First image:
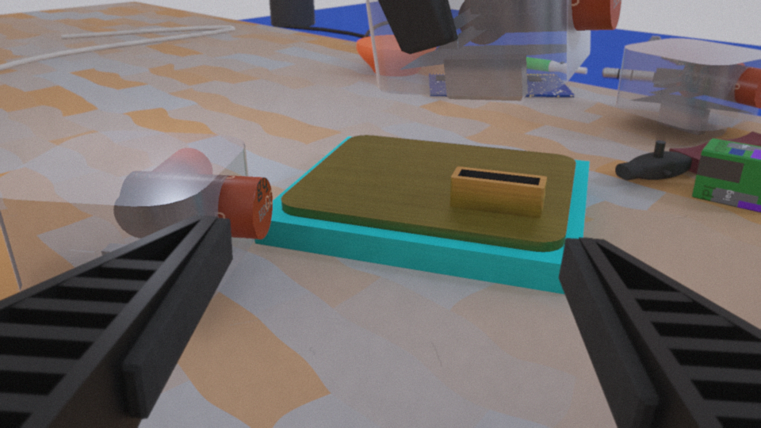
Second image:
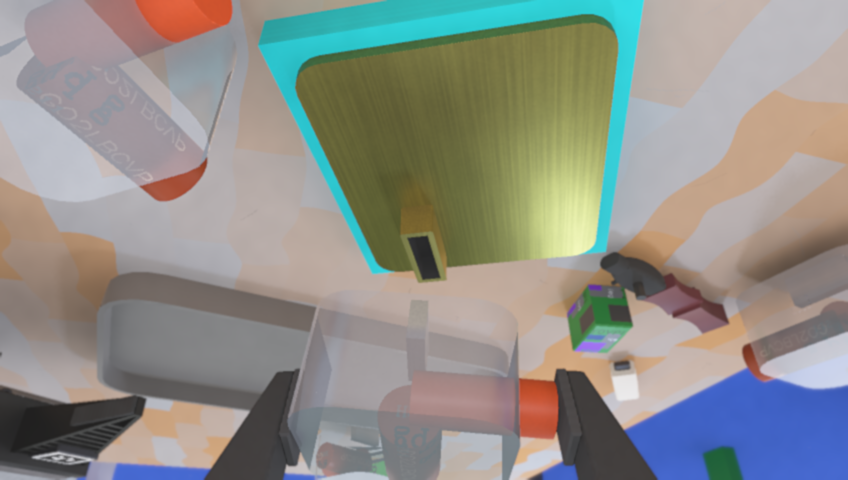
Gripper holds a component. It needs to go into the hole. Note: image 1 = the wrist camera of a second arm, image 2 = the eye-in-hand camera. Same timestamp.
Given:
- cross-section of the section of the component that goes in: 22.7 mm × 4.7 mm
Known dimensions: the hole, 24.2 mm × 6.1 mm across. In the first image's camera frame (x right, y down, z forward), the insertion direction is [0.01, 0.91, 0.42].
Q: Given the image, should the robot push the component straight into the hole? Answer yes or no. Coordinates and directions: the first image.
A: No. Tilt the component's back end 7° to the right and 3° further from the camera, pivoting on its tip. Twist it 10° anticlockwise, as seen from its back end. Shift the component 5.3 mm to the right and 0.6 mm nearer to the camera. Then guide it straight in.

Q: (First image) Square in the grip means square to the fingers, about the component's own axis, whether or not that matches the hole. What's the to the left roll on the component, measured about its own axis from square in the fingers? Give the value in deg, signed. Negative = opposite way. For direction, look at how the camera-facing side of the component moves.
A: 0
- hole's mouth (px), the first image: [498, 176]
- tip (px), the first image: [486, 97]
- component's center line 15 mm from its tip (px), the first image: [483, 45]
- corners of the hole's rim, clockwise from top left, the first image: [461, 168], [540, 177], [538, 185], [457, 176]
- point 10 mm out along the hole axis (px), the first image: [501, 145]
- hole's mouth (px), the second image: [424, 259]
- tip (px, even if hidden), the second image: [420, 322]
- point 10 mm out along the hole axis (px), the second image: [424, 287]
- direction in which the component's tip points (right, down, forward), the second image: [0.09, -0.76, 0.65]
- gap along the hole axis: 24.1 mm
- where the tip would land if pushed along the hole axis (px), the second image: [421, 249]
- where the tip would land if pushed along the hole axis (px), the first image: [481, 175]
